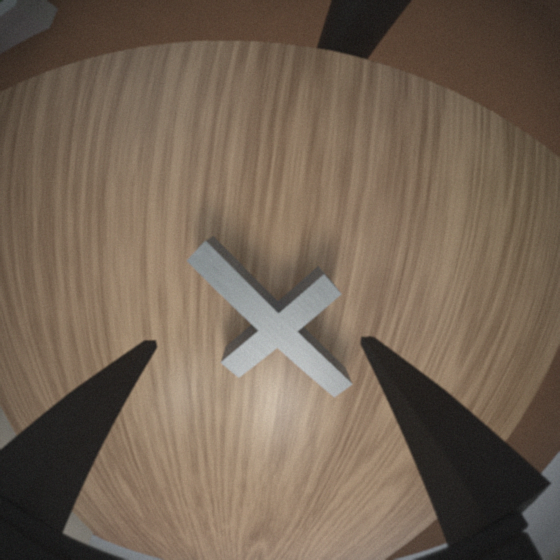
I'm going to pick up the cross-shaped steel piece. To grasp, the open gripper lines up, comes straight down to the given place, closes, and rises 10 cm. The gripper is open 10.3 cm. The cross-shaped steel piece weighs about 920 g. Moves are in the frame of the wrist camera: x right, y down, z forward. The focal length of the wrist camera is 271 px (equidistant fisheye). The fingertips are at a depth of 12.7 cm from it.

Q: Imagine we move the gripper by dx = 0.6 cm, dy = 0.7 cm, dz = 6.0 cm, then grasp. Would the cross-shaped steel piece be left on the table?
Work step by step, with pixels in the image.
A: Open fingertips: (200, 335) and (343, 331)
Their height above the table: 3.0 cm
Way in: clear.
Between the pads: nothing. They close 0.5 cm short of it.
Answer: Yes.
